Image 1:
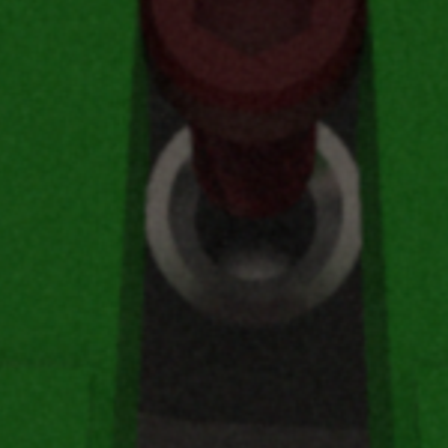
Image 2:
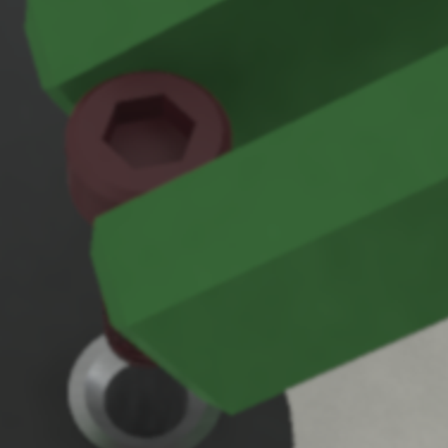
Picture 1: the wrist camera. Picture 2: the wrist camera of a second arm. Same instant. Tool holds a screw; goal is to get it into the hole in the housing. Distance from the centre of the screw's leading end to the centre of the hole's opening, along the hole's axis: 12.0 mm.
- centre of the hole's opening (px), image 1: [255, 210]
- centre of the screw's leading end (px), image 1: [254, 158]
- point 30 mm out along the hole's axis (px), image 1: [256, 68]
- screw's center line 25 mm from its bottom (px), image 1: [253, 25]
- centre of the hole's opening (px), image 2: [146, 391]
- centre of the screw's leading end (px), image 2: [147, 331]
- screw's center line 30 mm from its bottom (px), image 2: [149, 133]
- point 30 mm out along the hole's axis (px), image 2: [148, 220]
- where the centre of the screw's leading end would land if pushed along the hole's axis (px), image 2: [146, 392]
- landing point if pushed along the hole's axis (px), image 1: [254, 209]
